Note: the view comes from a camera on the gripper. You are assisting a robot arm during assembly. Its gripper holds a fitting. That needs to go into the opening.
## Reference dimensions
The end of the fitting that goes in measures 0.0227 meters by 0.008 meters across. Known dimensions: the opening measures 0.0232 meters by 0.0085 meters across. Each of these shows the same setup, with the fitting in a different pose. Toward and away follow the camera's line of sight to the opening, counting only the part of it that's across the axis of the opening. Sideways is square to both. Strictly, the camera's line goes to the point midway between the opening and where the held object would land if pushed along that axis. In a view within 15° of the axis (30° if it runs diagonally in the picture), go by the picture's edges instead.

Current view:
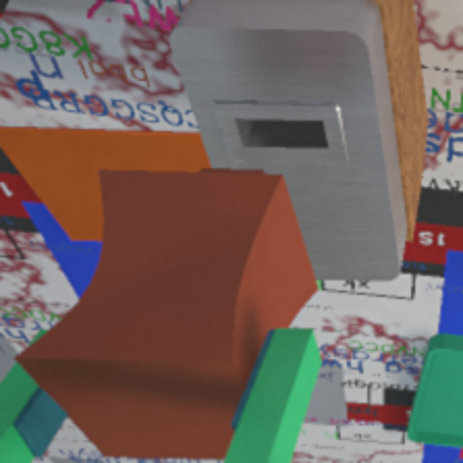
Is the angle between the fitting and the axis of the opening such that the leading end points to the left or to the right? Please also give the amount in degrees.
3° left
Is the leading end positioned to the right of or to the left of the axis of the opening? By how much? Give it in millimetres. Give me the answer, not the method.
6 mm left
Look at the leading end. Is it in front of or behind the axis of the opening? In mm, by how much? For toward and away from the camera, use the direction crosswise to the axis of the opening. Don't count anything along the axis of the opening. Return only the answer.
2 mm in front
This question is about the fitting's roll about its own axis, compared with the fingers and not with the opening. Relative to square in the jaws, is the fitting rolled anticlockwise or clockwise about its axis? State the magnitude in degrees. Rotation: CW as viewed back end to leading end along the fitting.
2° clockwise
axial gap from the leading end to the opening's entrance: 27 mm

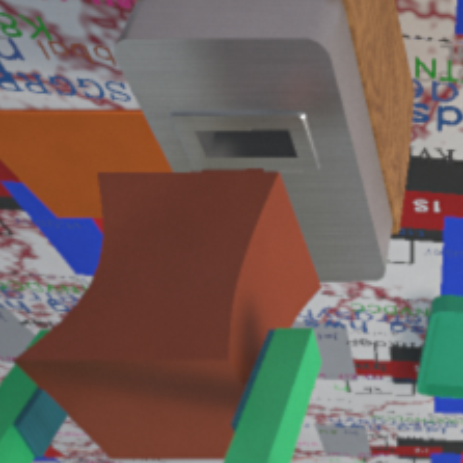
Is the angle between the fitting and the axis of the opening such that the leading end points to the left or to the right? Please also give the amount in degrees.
0°
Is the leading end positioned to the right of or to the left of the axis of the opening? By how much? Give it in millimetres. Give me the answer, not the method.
0 mm
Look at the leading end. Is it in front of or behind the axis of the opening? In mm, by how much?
0 mm
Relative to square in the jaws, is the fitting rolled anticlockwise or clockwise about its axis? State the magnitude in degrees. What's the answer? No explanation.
0°
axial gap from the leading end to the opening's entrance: 12 mm

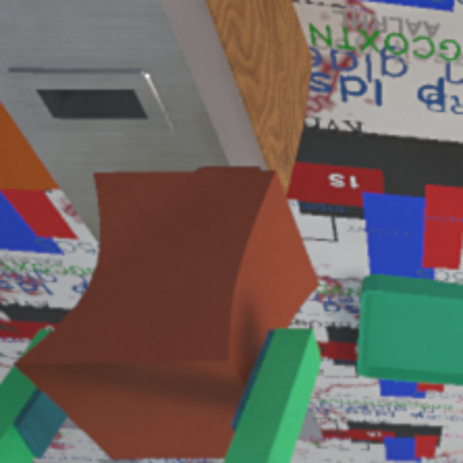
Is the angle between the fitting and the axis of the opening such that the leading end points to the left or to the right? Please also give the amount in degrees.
1° left
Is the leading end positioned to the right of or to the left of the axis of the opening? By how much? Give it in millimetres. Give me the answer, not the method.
33 mm right
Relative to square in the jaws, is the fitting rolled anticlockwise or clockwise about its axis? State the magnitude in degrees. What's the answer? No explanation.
0°
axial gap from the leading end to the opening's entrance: 13 mm

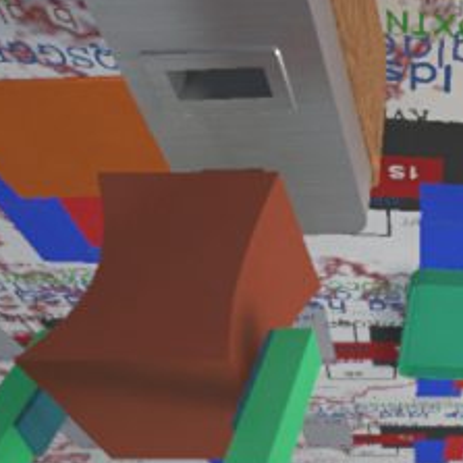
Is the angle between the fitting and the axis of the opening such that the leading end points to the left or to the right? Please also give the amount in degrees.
3° right
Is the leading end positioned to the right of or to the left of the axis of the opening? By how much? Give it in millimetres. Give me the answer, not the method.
8 mm right
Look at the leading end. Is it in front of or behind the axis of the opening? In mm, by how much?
8 mm behind
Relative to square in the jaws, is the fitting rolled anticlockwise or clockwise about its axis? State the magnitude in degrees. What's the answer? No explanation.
0°
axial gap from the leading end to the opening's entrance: 20 mm

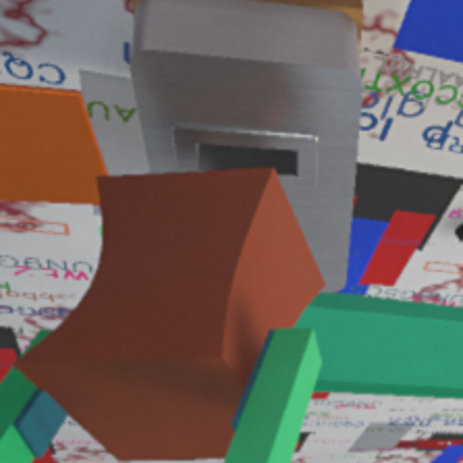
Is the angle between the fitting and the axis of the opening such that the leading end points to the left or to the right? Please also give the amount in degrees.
11° right
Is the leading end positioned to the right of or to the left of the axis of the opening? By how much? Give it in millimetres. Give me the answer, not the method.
2 mm left
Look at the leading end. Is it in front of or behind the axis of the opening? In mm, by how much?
1 mm behind
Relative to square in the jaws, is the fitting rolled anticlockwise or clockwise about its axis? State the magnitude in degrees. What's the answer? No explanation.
3° anticlockwise
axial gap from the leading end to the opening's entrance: 5 mm

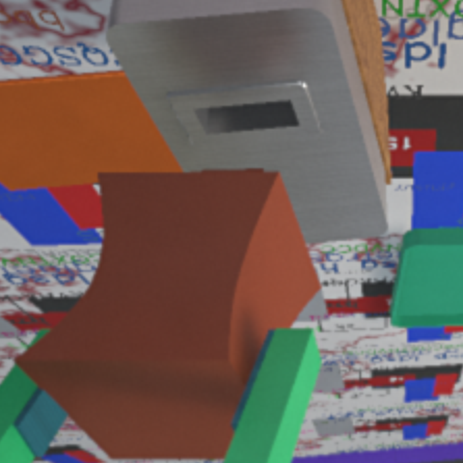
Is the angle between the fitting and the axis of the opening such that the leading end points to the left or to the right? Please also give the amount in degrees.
9° right
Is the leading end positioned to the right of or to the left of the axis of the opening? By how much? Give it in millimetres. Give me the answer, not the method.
2 mm left
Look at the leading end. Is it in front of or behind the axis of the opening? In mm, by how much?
4 mm behind
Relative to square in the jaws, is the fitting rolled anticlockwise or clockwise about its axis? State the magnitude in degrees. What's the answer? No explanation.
0°
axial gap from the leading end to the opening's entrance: 15 mm

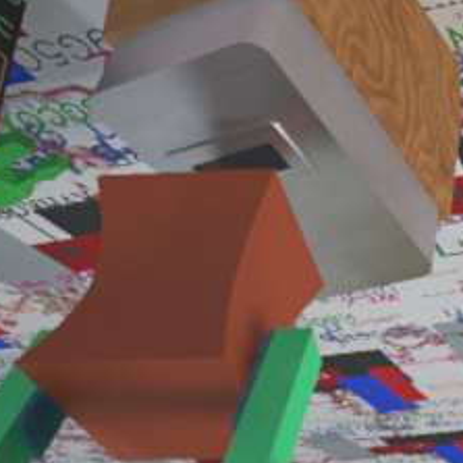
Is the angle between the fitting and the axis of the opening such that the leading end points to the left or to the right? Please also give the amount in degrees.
0°
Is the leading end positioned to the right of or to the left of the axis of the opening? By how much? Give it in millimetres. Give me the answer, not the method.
0 mm
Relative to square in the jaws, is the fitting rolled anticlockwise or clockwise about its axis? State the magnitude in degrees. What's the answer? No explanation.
2° anticlockwise
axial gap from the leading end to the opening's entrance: 3 mm
